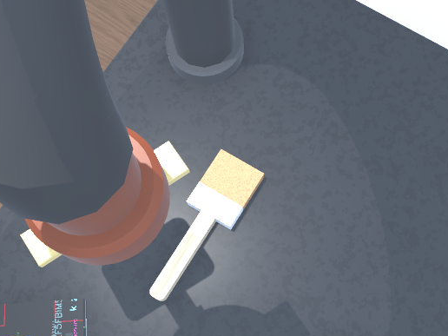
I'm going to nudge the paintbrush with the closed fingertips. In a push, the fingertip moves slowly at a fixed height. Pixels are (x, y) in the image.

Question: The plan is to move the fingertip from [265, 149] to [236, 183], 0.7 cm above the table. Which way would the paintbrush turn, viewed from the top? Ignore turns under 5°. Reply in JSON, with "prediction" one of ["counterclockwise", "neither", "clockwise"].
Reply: {"prediction": "neither"}
